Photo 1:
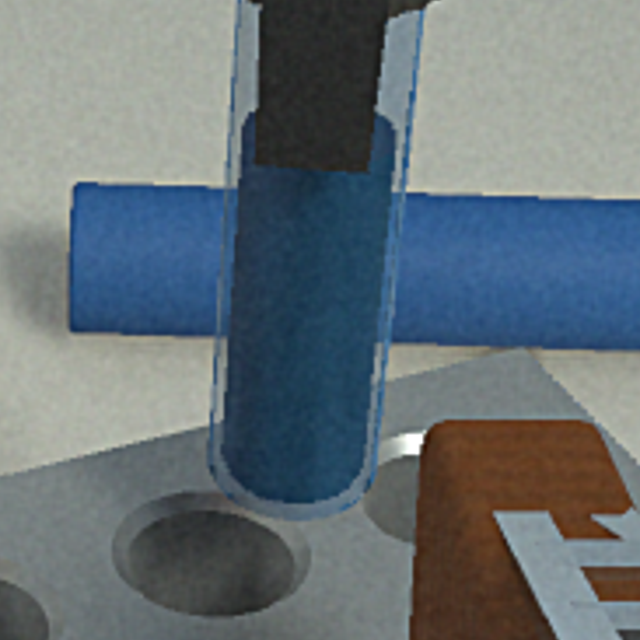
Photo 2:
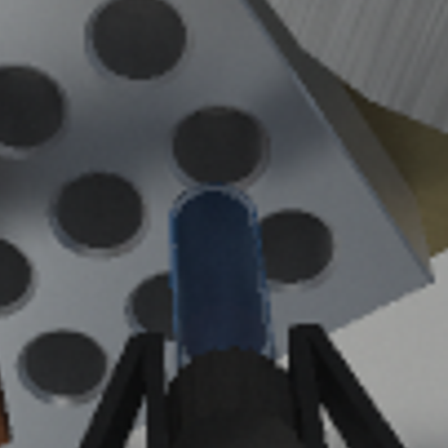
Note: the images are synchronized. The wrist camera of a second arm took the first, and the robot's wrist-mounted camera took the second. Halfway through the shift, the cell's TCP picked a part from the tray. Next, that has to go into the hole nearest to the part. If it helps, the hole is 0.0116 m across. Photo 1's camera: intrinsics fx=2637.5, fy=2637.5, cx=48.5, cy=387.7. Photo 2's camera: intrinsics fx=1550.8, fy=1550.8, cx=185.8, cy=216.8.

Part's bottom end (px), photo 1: (290, 476)
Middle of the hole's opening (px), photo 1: (210, 552)
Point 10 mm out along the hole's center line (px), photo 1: (218, 433)
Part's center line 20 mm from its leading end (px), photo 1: (313, 210)
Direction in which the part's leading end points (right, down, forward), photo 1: [-0.02, 0.84, 0.55]
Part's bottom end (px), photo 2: (212, 216)
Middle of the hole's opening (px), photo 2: (218, 150)
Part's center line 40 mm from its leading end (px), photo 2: (232, 423)
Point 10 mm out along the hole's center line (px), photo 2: (219, 191)
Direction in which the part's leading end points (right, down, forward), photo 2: [-0.04, -0.53, 0.85]
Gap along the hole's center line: 8 mm
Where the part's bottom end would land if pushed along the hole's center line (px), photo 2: (212, 184)
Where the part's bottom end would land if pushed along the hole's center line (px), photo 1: (283, 567)
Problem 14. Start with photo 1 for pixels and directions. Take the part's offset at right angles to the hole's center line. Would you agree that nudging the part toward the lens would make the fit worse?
Yes
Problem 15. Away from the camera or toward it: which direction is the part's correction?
Away from the camera.
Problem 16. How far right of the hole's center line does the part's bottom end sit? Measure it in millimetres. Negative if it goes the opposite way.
5
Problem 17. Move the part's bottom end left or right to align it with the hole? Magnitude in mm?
Left, 5 mm
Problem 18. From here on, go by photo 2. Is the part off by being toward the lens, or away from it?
Away from the lens, 5 mm.
